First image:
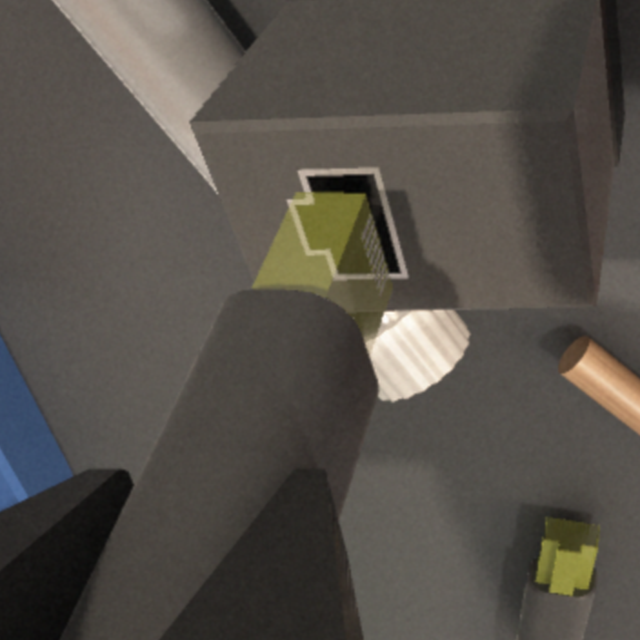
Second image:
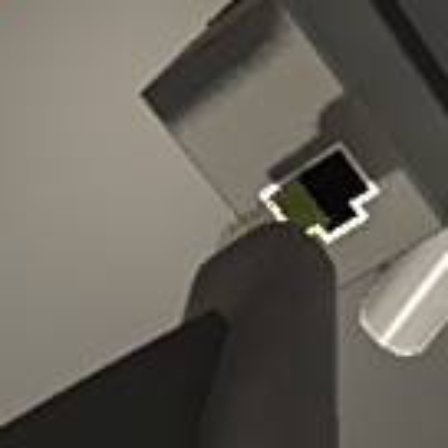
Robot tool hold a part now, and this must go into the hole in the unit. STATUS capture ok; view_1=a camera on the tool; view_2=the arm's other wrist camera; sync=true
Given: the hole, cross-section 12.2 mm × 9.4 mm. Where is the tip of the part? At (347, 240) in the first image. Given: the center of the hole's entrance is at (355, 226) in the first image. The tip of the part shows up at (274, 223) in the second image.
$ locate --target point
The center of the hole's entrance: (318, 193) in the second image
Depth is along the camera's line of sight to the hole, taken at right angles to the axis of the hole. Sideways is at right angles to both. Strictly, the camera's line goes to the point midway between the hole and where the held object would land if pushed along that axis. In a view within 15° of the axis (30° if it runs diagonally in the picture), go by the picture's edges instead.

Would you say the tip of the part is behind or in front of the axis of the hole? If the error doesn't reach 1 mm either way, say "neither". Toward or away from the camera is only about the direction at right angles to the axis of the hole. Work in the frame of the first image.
In front
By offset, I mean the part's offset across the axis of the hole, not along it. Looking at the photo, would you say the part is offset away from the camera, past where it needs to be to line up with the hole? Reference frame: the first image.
No
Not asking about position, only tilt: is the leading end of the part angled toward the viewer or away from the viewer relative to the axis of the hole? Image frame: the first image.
Toward
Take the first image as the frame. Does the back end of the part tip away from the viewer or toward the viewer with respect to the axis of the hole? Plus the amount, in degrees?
7.4 degrees away
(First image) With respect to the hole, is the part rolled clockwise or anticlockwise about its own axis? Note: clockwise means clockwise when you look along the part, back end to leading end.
Clockwise
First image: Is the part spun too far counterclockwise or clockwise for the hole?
Clockwise
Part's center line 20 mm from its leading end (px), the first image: (288, 392)
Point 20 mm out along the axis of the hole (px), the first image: (301, 341)
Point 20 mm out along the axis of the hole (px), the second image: (290, 271)
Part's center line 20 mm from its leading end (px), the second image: (261, 305)
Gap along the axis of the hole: 8.5 mm
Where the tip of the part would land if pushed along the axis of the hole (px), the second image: (287, 193)
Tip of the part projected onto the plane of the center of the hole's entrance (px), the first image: (368, 196)
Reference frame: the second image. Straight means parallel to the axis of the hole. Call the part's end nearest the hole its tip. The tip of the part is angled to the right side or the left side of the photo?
It is angled to the left side.
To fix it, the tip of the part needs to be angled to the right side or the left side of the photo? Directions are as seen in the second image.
It needs to be angled to the right side.
